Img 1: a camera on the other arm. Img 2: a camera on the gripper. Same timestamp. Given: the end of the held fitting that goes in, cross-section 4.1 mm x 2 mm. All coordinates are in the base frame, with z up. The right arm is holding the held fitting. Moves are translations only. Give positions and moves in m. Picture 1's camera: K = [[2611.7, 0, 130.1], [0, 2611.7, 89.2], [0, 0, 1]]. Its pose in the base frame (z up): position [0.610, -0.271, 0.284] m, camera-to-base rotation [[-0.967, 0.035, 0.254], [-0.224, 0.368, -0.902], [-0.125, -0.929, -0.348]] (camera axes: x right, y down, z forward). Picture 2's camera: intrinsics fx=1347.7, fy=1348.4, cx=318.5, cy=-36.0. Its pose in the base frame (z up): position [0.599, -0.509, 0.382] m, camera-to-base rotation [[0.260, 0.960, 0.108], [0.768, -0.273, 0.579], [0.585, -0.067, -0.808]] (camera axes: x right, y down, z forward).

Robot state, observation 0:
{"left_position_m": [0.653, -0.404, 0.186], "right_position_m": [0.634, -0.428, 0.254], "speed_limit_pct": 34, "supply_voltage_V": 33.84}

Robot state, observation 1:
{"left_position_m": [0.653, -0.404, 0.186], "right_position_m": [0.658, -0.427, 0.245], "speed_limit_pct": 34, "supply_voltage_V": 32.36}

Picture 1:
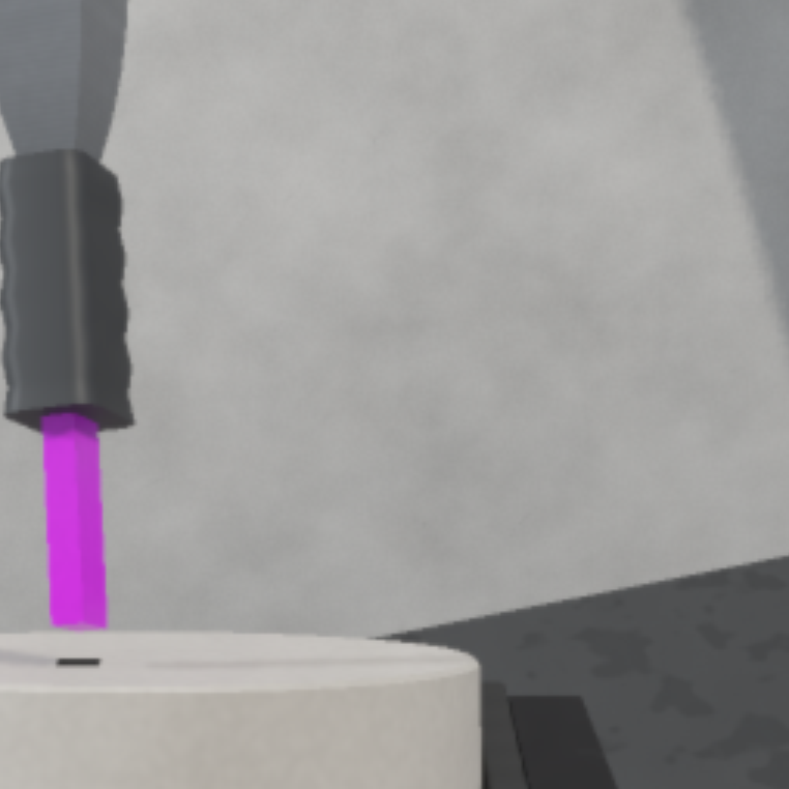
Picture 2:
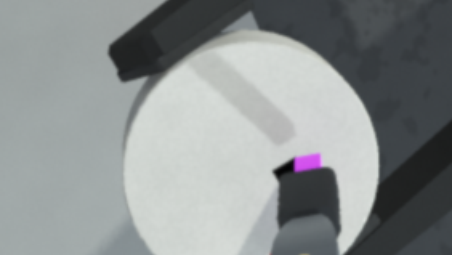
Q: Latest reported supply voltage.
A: 32.36 V
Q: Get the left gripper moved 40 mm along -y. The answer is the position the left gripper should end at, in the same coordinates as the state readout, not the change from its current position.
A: [0.653, -0.444, 0.186]
